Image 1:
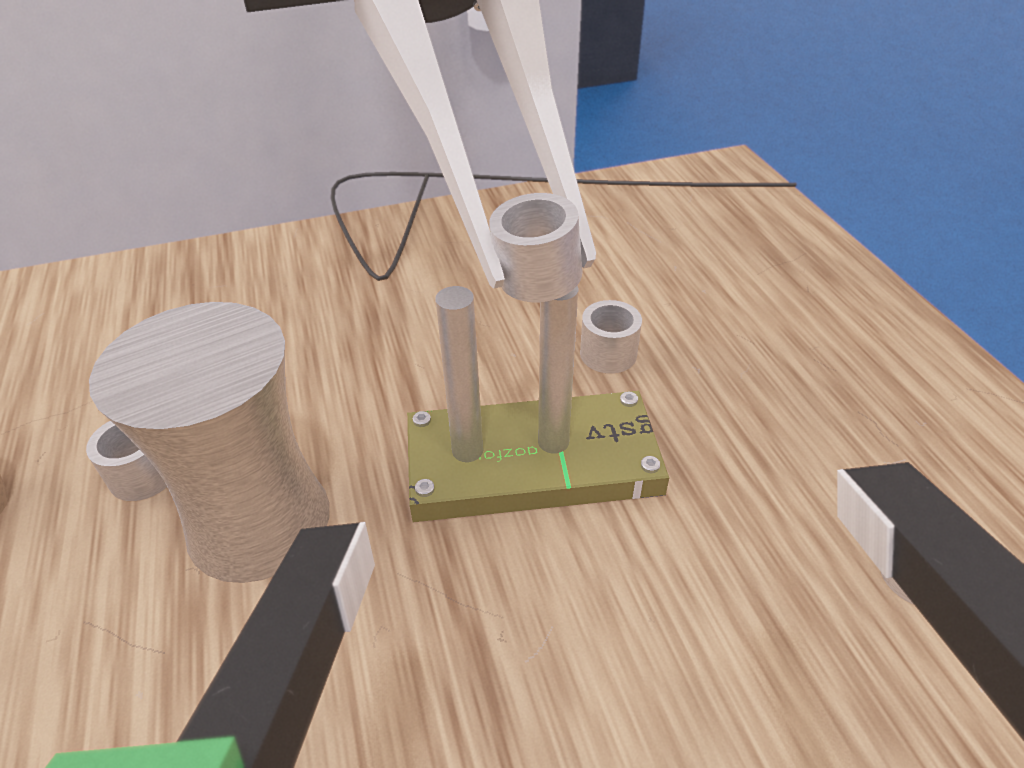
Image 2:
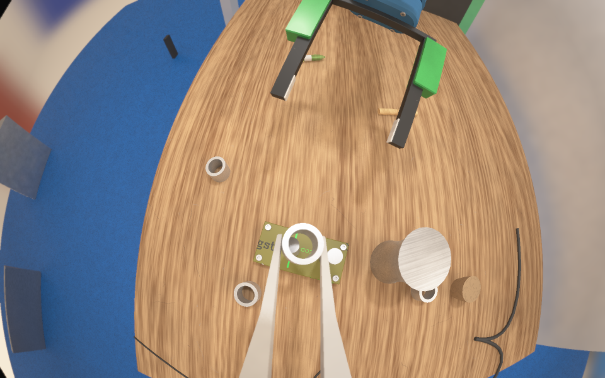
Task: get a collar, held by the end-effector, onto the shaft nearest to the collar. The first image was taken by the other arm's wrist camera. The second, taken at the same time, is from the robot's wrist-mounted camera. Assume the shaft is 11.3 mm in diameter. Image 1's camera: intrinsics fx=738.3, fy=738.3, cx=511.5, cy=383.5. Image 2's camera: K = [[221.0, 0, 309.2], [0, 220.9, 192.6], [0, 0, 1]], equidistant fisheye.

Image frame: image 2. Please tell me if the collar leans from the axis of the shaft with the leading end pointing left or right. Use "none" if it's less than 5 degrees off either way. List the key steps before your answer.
Leading end at [299, 246]
10 mm back along its center line: [301, 245]
If it were straight, that would be at [299, 245]
The difference has a component of 1.9 px right
At about 1.6 px/mm, that's 1.9 / 1.6 = 1.2 mm
Its top leans asin(1.2 / 10) = 7° that way, so its leading end points left
Final answer: Left

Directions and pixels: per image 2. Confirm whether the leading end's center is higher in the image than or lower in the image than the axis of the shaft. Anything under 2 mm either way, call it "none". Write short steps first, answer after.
Leading end at [299, 246], shaft at [291, 244]
Gap along the axis ≈ 5.4 mm
Pushed straight on, it lands at [299, 247]
Its miss has a component of 2.0 px toward the bottom of the picture
Scale that way ≈ 1.42 px/mm
Offset = 2.0 / 1.42 = 1.4 mm
Final answer: none
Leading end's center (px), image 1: [540, 275]
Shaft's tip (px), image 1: [559, 288]
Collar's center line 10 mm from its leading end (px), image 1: [537, 247]
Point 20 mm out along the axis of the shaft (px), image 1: [561, 230]
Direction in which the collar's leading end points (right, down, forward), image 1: [0.13, 0.68, 0.72]
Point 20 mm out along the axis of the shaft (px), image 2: [290, 242]
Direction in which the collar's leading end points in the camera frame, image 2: [-0.16, 0.31, 0.94]
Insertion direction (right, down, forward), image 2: [-0.04, 0.31, 0.95]
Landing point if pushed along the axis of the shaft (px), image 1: [540, 290]
